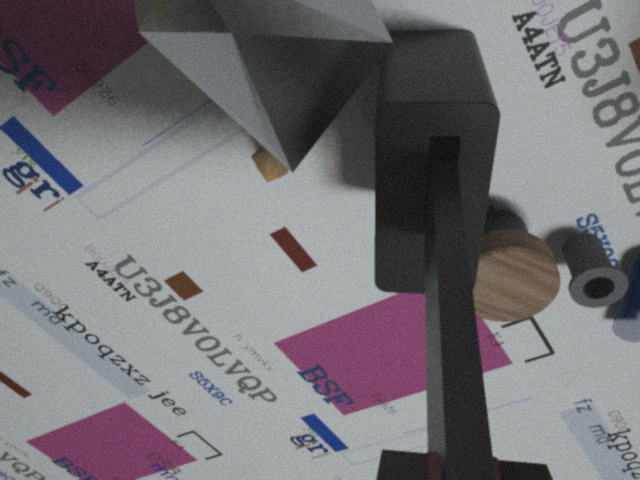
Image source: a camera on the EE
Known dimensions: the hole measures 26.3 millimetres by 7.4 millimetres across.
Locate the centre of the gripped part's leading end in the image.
(439, 204)
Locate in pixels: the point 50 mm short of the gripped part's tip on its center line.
(448, 345)
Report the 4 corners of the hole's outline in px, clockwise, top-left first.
(430, 135), (460, 135), (451, 223), (424, 223)
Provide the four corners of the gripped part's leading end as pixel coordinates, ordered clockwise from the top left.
(432, 161), (457, 162), (446, 244), (424, 242)
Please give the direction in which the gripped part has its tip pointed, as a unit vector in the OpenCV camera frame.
[0.14, -0.58, 0.80]
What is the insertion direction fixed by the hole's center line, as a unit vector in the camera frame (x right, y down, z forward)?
[0.12, -0.60, 0.79]
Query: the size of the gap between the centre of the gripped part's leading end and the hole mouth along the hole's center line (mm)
3 mm
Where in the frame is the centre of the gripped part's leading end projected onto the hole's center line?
(442, 188)
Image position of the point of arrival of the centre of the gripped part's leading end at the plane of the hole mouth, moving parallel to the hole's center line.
(439, 198)
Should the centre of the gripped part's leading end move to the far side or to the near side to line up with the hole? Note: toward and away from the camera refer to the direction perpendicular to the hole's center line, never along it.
Near side
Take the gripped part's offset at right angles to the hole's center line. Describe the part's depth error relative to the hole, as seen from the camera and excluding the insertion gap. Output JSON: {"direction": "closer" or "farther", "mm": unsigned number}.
{"direction": "farther", "mm": 5}
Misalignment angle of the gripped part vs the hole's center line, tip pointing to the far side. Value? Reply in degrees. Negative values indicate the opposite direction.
+2
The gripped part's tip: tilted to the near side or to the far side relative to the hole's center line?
Far side
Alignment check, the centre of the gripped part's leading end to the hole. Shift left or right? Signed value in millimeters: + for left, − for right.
-1
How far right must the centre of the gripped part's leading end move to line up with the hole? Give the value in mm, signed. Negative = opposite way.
+1
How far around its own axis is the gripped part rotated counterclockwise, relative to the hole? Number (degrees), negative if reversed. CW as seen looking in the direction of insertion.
-1
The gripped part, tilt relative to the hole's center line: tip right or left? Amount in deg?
Right, 1°
